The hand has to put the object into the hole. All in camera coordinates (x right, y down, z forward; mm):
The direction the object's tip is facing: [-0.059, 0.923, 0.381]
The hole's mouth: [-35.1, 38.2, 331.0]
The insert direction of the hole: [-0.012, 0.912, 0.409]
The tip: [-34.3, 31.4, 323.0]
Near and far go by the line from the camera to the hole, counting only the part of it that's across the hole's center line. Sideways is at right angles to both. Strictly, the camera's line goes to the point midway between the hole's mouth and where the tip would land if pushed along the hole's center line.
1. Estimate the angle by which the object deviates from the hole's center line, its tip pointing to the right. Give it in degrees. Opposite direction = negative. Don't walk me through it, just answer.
-2.9

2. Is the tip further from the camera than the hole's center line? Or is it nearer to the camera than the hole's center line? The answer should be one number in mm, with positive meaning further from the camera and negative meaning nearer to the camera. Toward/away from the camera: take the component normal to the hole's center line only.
-4.5

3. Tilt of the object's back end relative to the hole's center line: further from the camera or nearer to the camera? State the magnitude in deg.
Further, 1.4°

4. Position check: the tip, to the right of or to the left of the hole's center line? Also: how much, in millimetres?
Right, 0.2 mm
